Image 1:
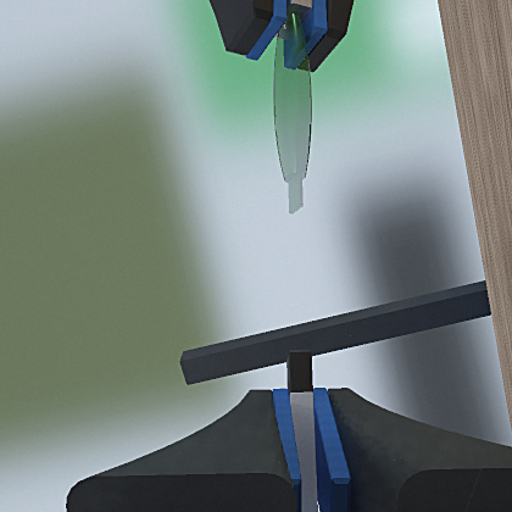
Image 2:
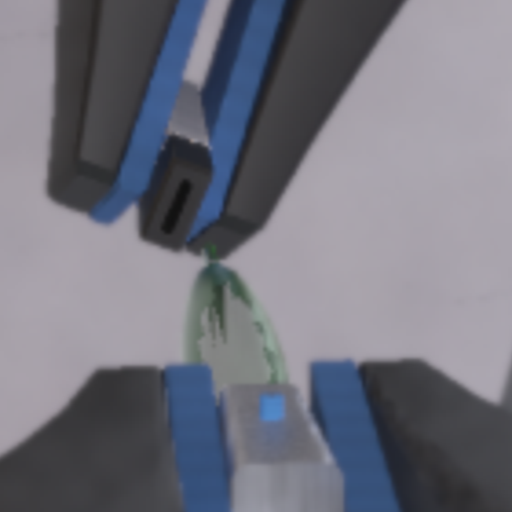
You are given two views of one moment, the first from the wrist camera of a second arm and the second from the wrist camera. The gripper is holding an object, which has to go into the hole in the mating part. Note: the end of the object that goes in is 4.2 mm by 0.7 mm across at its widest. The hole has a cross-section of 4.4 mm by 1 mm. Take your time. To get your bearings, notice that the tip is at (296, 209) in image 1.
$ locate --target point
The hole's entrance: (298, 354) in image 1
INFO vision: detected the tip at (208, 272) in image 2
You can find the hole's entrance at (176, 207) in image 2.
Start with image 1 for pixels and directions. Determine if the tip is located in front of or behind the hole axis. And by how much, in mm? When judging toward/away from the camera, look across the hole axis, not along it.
in front, 3.3 mm

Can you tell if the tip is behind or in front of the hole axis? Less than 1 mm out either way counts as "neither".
in front

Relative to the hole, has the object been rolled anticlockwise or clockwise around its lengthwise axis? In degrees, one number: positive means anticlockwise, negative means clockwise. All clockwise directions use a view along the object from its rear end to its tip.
22.7
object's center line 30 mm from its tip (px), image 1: (290, 40)
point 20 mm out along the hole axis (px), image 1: (294, 233)
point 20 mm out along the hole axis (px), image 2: (189, 306)
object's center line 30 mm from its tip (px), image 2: (253, 450)
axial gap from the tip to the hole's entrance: 22.5 mm
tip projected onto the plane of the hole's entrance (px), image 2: (191, 165)
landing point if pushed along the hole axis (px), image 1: (301, 349)

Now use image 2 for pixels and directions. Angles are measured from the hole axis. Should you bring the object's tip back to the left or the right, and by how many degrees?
The right, 1.6°

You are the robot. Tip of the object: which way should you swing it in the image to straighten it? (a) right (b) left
a
